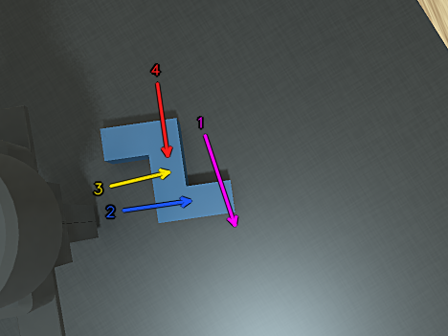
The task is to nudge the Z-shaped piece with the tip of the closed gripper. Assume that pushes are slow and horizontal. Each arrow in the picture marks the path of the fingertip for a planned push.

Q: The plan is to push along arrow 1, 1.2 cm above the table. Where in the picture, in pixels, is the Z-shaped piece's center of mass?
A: [169, 171]

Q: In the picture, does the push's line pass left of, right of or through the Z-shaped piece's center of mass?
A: Right of it

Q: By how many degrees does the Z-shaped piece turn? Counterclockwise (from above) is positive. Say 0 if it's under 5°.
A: -31
